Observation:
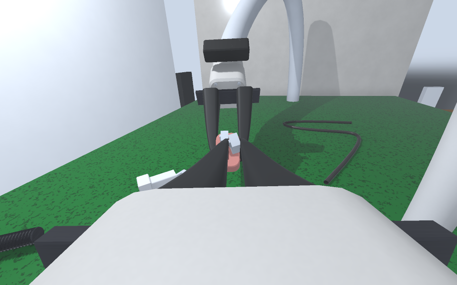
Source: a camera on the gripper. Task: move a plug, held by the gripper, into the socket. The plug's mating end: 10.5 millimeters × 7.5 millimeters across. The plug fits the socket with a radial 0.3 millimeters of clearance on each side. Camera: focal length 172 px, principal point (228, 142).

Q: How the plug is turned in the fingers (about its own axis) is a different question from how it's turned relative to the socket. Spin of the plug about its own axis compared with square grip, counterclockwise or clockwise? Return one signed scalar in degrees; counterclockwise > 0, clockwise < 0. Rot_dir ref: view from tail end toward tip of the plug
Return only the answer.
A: 17

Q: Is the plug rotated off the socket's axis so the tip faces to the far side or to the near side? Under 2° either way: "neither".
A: Far side

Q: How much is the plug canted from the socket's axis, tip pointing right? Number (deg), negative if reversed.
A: 0
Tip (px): (234, 148)
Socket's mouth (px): (225, 155)
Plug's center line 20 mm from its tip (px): (234, 139)
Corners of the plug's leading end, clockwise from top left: (229, 144), (236, 142), (240, 152), (232, 154)
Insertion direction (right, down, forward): [0.04, 0.48, 0.88]
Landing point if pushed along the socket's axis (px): (234, 155)
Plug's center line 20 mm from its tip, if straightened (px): (234, 138)
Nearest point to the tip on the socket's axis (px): (224, 148)
